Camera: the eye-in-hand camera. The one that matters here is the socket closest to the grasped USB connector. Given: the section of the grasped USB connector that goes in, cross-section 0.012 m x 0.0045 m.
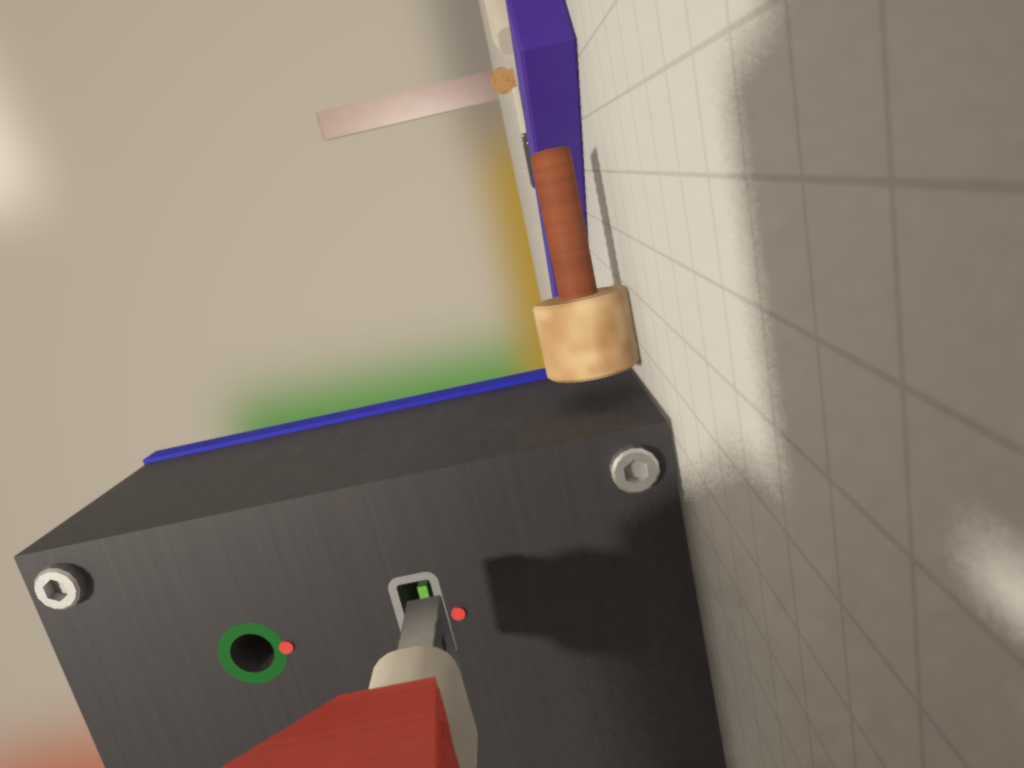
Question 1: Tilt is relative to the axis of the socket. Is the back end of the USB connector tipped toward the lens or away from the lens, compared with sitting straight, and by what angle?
Away from the lens, 3°
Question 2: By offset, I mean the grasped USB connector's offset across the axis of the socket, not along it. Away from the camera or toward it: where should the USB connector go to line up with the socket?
Away from it
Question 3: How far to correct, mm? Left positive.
2 mm
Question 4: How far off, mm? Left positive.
-2 mm
